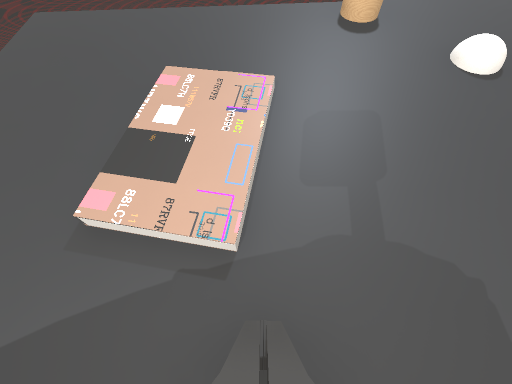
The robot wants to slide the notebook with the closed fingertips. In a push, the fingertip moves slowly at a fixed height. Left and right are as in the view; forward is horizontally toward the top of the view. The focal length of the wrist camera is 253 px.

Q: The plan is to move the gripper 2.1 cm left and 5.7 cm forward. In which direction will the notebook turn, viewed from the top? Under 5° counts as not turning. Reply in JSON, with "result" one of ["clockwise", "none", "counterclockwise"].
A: {"result": "none"}

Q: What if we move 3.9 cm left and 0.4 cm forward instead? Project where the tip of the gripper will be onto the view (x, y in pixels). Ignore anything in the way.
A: (172, 316)

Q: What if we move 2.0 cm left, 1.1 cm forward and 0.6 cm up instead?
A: (213, 295)

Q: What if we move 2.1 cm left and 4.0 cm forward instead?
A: (219, 235)
